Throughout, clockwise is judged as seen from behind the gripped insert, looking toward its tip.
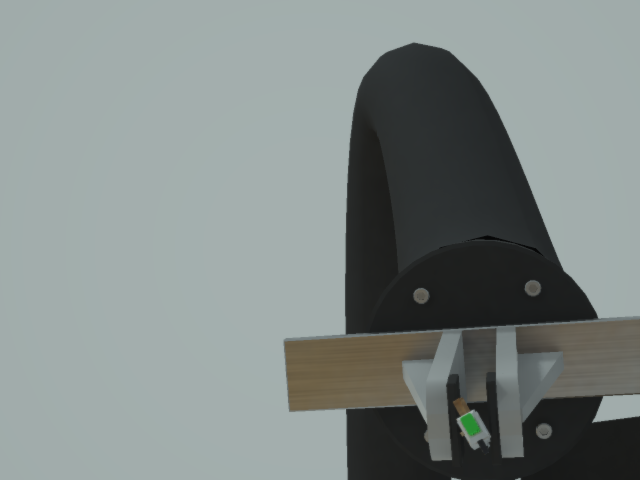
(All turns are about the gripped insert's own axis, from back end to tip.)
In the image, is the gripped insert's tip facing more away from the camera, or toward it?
Toward

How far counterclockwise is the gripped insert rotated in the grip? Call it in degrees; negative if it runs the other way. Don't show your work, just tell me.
-26

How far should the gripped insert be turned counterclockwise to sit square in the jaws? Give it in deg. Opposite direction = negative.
26
